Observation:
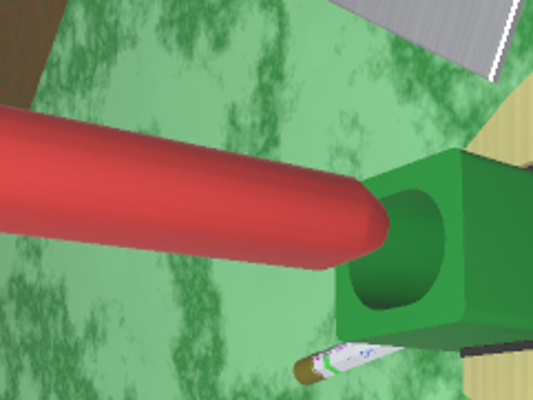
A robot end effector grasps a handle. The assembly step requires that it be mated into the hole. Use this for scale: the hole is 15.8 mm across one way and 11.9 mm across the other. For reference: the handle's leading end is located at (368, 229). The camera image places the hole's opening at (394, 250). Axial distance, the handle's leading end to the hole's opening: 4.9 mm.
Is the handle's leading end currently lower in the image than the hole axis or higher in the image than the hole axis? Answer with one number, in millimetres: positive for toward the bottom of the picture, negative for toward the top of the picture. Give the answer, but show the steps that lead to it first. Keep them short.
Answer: Leading end at (368, 229), hole at (394, 250)
Gap along the axis ≈ 4.9 mm
Pushed straight in, it lands at (406, 237)
Its miss has a component of 15.4 px toward the top of the picture
Scale that way ≈ 9.83 px/mm
Offset = 15.4 / 9.83 = 1.6 mm
=> -1.6
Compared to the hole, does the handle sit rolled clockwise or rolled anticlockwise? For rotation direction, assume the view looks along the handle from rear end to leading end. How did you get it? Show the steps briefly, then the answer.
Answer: Across its leading end, its midline runs from (365, 207) to (370, 252)
Matched to the hole, that would run from (367, 206) to (369, 253)
So it's rolled about 8° anticlockwise
=> Anticlockwise
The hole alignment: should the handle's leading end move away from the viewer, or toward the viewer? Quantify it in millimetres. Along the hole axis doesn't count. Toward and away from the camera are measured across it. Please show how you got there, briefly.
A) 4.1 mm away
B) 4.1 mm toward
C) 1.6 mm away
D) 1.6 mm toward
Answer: Leading end at (368, 229), hole at (394, 250)
Gap along the axis ≈ 4.9 mm
Pushed straight in, it lands at (406, 237)
Its miss has a component of 10.0 px toward the viewer
Scale that way ≈ 6.12 px/mm
Offset = 10.0 / 6.12 = 1.6 mm
=> C
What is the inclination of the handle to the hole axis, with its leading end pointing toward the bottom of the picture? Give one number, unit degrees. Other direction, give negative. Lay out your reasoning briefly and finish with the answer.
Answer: Leading end at (368, 229)
30 mm back along its center line: (44, 177)
If it were straight, that would be at (50, 166)
The difference has a component of 12.2 px toward the bottom of the picture
At about 13.4 px/mm, that's 12.2 / 13.4 = 0.9 mm
Its rear end leans asin(0.9 / 30) = 2° that way, so its leading end points toward the top of the picture
=> -2
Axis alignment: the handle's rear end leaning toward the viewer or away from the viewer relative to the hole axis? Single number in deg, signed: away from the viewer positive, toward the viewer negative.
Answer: 2
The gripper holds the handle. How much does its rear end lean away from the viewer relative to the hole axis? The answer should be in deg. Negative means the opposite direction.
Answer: 2
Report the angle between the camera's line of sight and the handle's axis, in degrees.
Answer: 56 deg
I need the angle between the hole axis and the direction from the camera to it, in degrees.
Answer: 52 deg
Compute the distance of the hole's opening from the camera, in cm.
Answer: 10.1 cm
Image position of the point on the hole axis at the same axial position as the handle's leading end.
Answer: (355, 243)
